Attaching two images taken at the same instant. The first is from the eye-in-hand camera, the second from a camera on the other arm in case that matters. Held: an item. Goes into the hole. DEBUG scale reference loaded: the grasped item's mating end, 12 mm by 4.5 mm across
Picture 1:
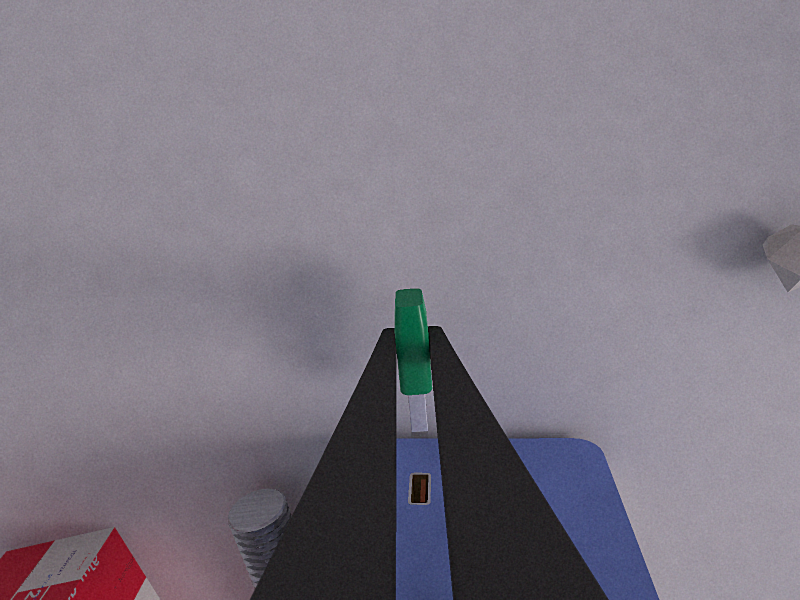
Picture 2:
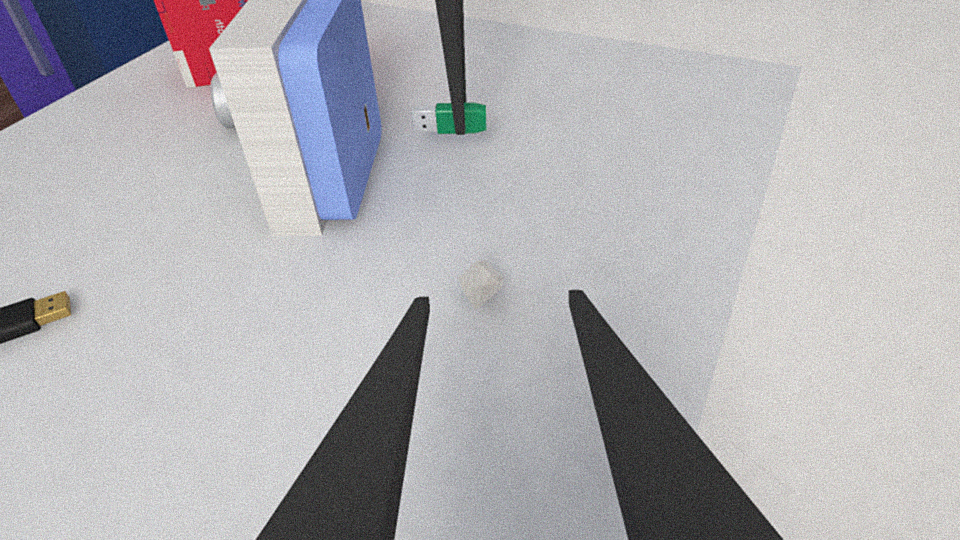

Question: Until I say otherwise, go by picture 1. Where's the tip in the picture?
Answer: (419, 419)
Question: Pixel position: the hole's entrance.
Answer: (419, 488)
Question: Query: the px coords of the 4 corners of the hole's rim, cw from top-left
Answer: (412, 474), (428, 474), (427, 502), (410, 502)
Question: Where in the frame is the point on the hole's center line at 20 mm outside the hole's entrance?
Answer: (417, 430)
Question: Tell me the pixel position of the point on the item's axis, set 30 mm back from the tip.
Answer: (410, 320)
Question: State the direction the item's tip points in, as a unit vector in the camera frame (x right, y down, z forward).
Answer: [0.09, 0.92, 0.38]
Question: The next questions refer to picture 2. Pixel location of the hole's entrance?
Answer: (366, 118)
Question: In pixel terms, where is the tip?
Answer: (412, 119)
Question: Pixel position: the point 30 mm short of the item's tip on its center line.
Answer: (473, 118)
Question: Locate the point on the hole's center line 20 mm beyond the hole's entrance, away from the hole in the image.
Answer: (406, 118)
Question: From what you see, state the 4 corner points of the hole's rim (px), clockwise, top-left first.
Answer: (365, 105), (369, 126), (367, 131), (363, 109)
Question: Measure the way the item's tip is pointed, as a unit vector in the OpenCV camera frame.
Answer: [-1.00, 0.01, 0.03]
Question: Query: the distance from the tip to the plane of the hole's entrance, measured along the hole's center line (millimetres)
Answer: 23.2 mm
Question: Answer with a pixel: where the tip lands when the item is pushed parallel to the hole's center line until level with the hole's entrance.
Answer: (366, 119)
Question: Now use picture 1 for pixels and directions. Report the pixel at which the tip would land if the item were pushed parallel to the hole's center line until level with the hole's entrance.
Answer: (422, 487)
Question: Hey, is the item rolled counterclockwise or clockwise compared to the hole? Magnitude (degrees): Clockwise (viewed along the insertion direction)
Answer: counterclockwise, 4°
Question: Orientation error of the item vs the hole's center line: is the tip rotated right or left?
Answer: right
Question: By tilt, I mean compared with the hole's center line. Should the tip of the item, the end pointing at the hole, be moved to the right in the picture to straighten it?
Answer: No
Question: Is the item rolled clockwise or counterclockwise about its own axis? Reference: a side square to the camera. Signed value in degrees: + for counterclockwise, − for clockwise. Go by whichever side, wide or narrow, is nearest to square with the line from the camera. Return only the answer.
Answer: -1
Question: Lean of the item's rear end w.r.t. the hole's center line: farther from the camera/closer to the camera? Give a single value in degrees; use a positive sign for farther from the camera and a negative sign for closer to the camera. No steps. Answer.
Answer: 1
